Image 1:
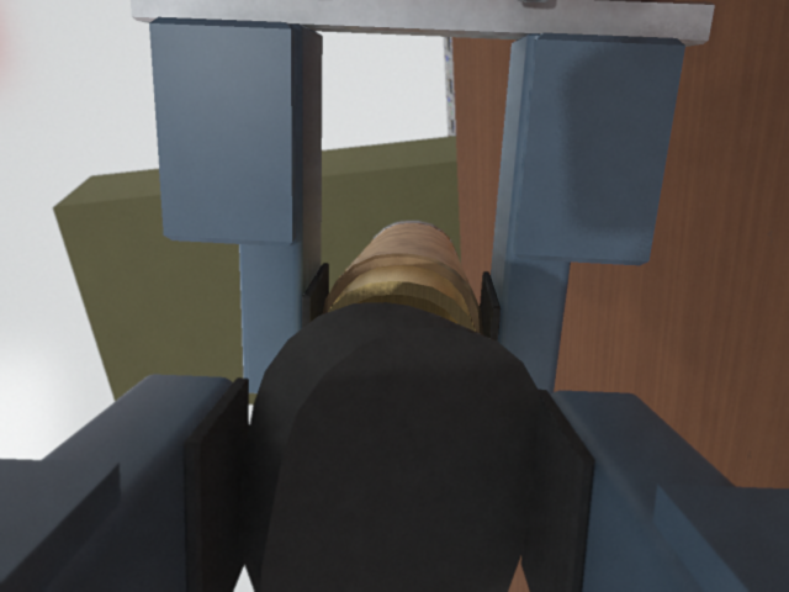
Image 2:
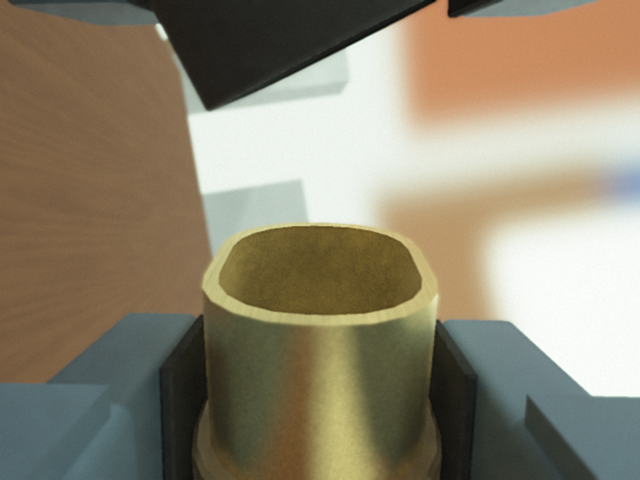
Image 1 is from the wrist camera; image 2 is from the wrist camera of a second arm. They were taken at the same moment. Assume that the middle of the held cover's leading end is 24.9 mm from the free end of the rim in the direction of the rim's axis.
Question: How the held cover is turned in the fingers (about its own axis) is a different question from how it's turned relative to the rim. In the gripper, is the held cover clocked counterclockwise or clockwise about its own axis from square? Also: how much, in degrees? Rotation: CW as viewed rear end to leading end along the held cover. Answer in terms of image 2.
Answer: Clockwise, 10°
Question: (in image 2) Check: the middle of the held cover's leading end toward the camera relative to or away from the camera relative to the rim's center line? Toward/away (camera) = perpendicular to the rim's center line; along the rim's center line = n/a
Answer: Away
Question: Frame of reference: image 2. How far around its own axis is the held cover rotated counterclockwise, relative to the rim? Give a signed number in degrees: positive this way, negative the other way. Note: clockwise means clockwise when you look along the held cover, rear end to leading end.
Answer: -9
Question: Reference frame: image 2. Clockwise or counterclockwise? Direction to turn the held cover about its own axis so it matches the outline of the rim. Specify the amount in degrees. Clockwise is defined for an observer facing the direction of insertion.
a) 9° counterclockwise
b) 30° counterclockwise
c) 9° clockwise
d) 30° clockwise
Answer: a
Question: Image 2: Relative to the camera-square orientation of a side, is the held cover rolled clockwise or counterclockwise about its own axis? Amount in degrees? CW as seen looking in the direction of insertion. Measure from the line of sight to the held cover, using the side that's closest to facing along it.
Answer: Clockwise, 6°
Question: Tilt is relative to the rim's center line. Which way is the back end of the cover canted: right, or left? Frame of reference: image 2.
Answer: It's canted left.
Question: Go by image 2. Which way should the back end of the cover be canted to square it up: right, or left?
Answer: It should be canted right.
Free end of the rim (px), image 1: (395,389)
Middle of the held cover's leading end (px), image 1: (365,458)
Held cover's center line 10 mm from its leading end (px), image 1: (400,495)
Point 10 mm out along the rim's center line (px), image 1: (391,411)
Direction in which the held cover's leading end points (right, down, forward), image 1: [-0.41, -0.18, 0.90]
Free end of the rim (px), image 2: (320,260)
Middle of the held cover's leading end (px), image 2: (346,44)
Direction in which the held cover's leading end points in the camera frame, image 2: [0.43, 0.86, 0.27]
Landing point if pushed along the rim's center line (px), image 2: (339,259)
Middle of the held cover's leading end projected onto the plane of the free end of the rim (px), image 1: (380,392)
